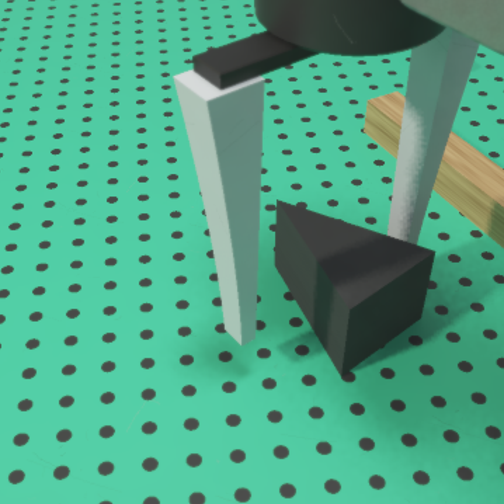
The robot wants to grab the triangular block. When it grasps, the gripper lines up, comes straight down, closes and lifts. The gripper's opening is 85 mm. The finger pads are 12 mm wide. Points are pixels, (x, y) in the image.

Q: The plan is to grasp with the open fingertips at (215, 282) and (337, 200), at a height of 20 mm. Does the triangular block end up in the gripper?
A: Yes
